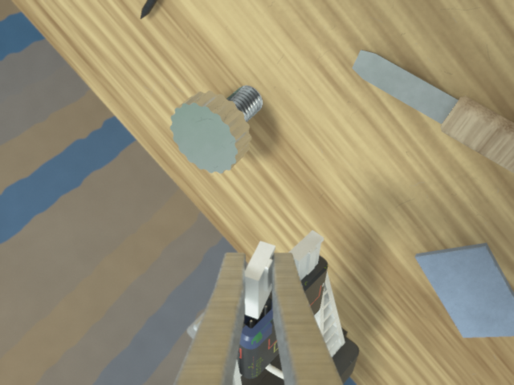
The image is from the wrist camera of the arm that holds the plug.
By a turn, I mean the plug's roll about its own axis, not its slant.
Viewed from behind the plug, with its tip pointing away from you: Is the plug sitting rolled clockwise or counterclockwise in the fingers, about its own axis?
Clockwise

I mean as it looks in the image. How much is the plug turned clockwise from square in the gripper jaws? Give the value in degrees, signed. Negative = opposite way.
22

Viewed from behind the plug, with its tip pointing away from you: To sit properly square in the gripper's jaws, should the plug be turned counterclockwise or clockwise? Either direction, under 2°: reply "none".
Counterclockwise

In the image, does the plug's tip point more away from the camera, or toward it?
Away
